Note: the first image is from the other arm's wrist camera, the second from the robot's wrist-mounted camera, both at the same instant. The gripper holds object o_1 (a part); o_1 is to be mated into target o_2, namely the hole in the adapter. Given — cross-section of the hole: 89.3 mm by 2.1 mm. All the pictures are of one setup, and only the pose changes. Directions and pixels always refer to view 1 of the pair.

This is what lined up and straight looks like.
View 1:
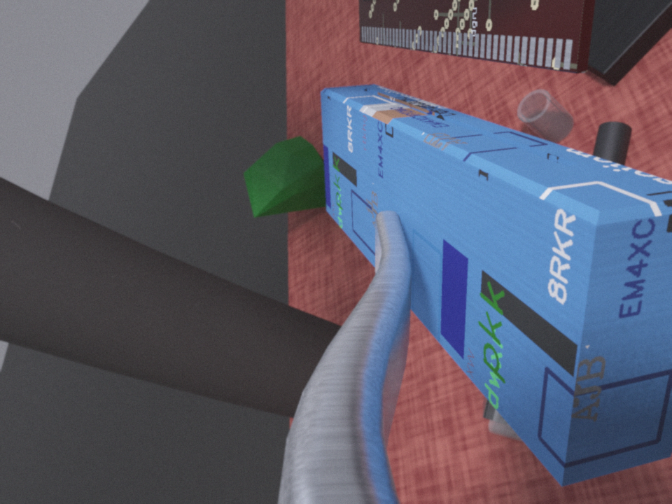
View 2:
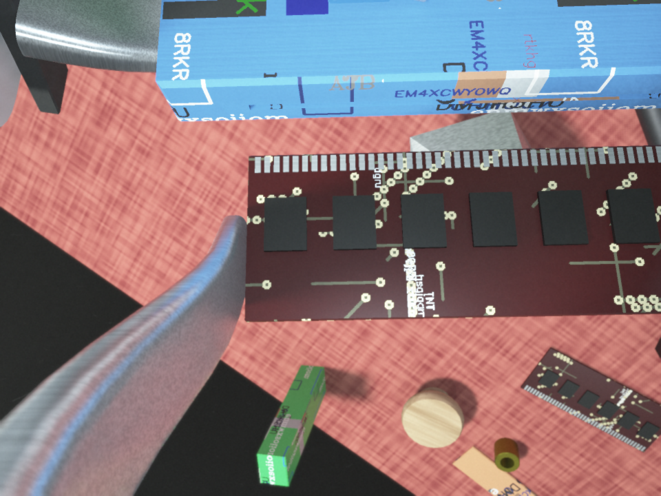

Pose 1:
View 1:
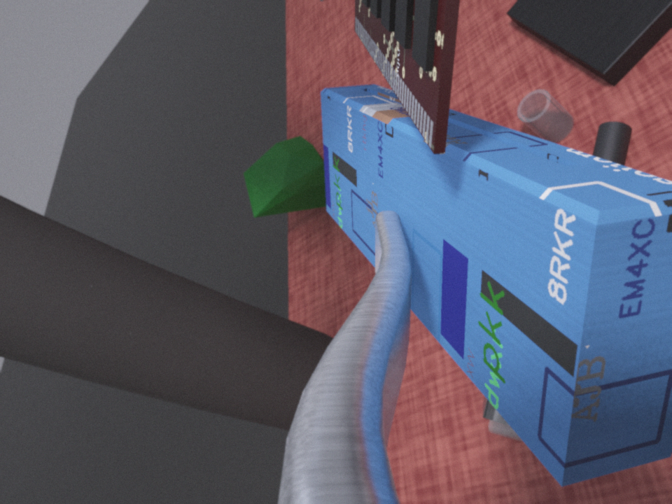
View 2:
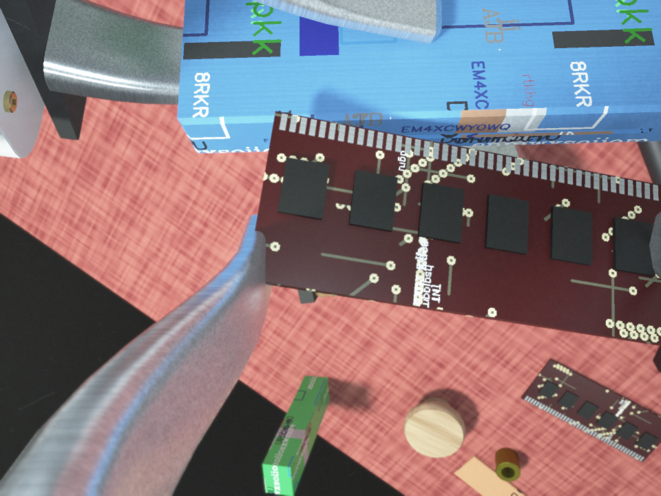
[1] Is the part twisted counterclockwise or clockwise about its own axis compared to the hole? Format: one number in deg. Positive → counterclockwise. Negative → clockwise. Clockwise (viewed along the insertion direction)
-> -11
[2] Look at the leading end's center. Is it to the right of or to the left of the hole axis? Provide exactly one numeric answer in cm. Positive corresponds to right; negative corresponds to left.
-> -0.95
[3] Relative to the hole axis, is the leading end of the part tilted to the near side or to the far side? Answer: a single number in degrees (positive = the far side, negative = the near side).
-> 7
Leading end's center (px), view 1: (384, 72)
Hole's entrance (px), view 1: (432, 113)
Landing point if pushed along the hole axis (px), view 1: (385, 115)

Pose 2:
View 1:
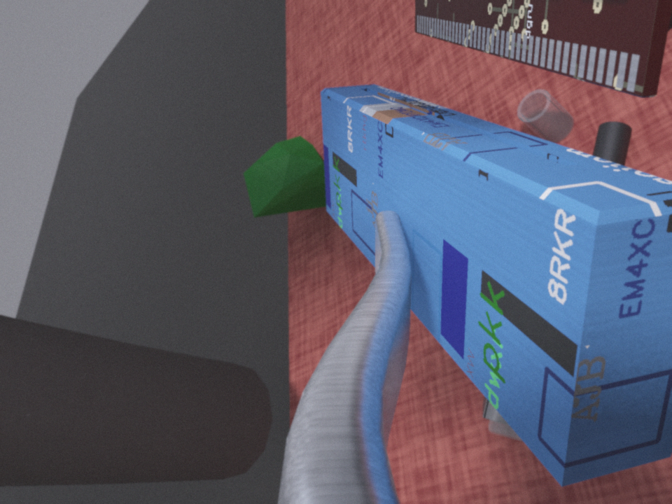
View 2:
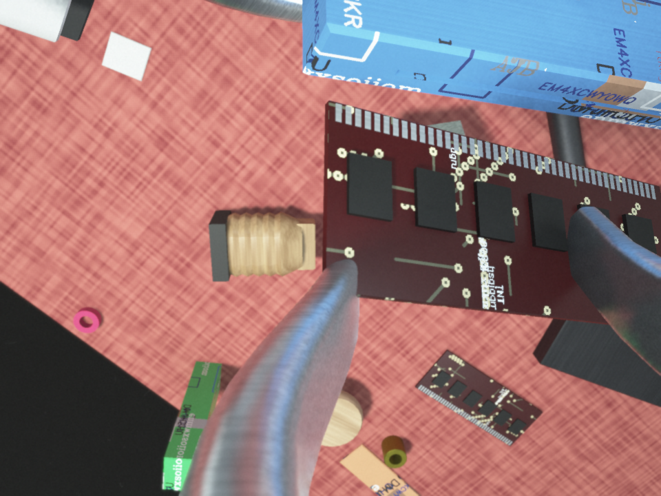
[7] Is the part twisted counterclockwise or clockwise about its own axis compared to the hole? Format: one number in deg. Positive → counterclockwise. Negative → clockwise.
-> -8
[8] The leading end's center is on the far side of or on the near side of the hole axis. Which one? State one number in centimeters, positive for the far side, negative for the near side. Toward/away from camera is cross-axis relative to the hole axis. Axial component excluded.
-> -1.41
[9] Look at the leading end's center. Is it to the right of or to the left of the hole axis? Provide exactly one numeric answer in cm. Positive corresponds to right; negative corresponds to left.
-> 0.93
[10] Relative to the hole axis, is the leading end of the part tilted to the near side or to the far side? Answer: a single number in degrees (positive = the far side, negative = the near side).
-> 2
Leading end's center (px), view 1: (486, 52)
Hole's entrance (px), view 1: (432, 113)
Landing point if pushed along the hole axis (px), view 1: (482, 127)

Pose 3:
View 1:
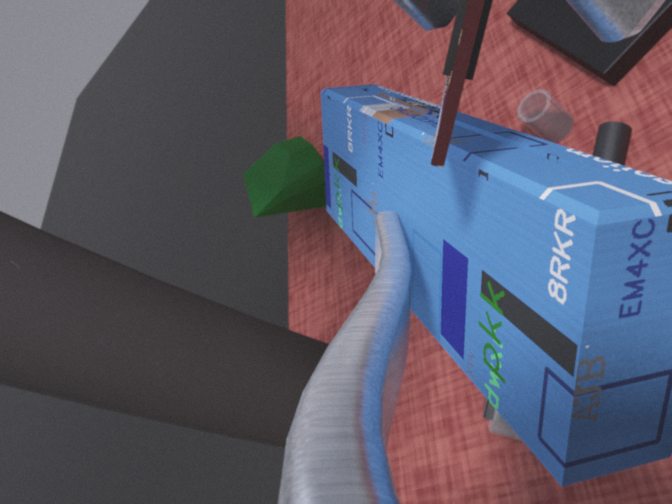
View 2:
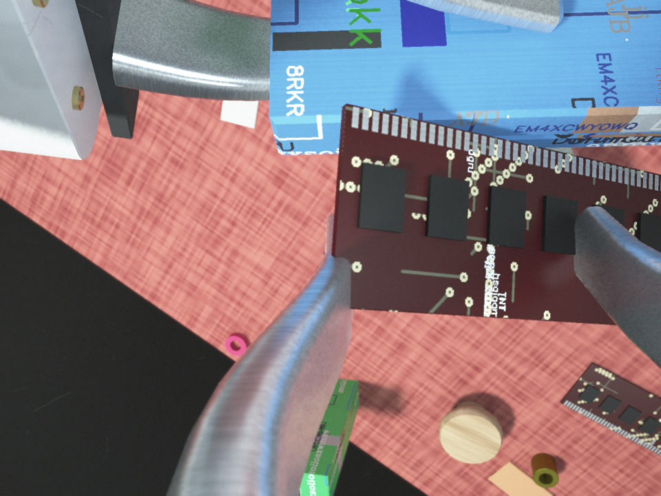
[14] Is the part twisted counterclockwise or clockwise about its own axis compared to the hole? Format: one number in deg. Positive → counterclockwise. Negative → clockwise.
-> -27
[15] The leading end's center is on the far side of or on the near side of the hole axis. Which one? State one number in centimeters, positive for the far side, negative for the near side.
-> -0.79
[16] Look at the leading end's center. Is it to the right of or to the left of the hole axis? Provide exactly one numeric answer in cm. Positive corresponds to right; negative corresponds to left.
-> 0.24
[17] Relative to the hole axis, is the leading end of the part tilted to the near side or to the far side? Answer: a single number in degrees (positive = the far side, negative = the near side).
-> 0
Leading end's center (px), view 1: (445, 105)
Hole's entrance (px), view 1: (432, 113)
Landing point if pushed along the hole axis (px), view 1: (445, 121)

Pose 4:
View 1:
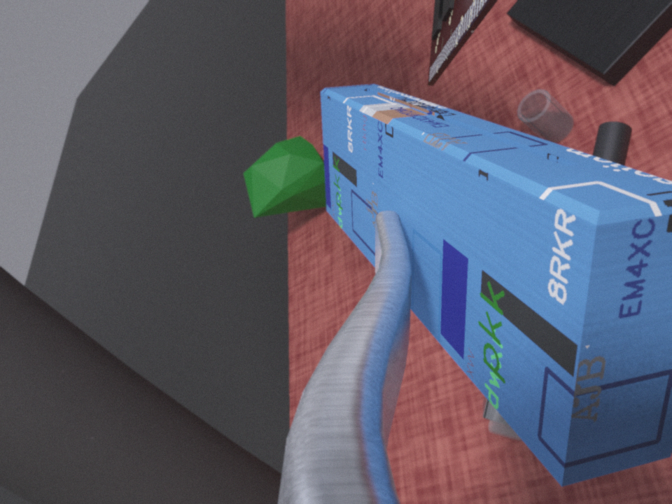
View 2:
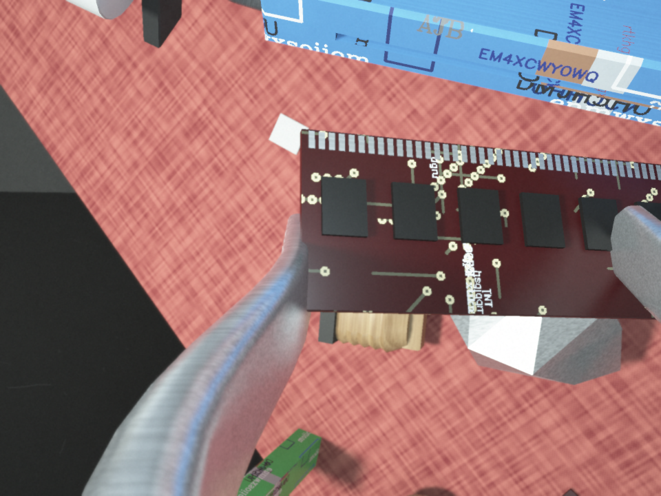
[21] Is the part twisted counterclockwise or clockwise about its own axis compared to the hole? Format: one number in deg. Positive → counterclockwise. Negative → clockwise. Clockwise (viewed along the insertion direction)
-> -16
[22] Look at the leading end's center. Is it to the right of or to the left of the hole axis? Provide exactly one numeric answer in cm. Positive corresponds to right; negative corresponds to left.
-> 0.67
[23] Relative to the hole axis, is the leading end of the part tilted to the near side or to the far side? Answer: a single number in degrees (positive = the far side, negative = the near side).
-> -21
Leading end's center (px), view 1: (469, 32)
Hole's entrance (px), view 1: (432, 113)
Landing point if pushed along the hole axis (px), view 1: (466, 112)
